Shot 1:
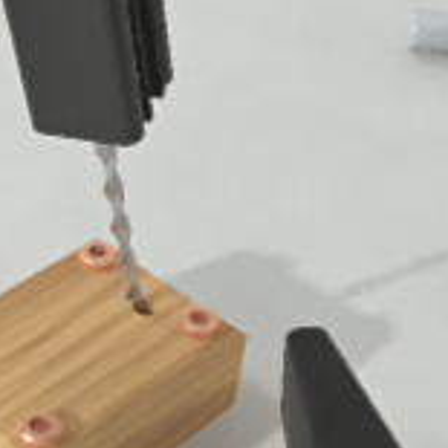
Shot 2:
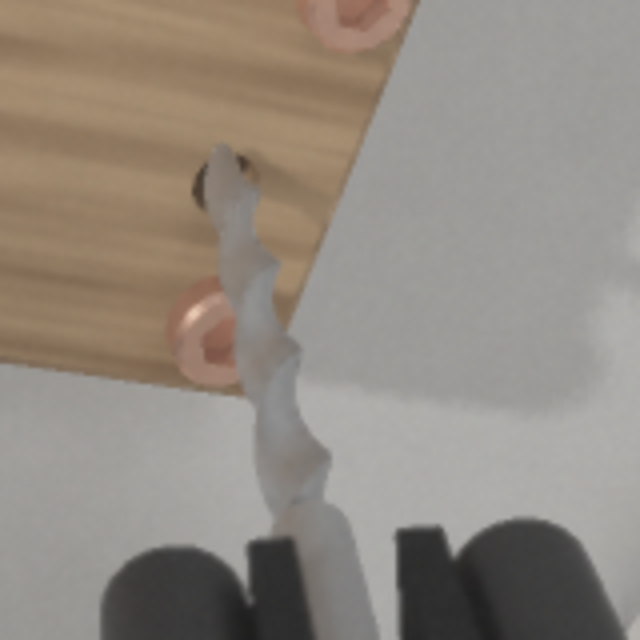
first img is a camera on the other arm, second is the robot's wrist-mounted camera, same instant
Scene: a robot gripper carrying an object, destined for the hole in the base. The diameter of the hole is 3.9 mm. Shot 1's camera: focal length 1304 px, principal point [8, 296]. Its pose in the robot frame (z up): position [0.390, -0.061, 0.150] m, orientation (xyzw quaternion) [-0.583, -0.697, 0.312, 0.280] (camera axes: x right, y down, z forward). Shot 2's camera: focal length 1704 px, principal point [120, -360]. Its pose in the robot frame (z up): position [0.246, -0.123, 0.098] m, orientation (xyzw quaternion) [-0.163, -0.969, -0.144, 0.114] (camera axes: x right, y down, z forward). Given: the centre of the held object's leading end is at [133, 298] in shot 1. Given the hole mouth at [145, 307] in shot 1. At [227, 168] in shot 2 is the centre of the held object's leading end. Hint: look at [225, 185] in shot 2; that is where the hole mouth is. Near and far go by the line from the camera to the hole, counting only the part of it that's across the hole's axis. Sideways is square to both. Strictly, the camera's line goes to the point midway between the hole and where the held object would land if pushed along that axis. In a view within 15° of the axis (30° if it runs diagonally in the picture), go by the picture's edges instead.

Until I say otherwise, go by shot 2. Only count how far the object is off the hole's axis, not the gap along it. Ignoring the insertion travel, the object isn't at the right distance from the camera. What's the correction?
Move it farther from the camera.

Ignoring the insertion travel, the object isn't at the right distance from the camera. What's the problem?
It's too close to the camera.

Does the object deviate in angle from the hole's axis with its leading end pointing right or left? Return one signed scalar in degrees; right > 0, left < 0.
+8

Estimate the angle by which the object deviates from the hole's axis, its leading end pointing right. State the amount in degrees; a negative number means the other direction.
+8

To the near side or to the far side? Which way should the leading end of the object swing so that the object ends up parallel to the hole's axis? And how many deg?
near side, 13 degrees

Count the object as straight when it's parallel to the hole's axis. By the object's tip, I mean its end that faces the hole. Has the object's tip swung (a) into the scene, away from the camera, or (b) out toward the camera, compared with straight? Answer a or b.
a
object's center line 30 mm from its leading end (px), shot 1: [107, 160]
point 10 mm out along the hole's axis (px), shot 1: [151, 257]
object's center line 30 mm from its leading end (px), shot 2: [303, 507]
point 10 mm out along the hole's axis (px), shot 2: [288, 289]
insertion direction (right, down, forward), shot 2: [-0.27, -0.24, 0.93]
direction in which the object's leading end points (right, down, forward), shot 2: [-0.04, -0.13, 0.99]
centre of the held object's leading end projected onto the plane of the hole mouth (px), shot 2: [219, 155]
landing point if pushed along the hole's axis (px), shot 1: [132, 305]
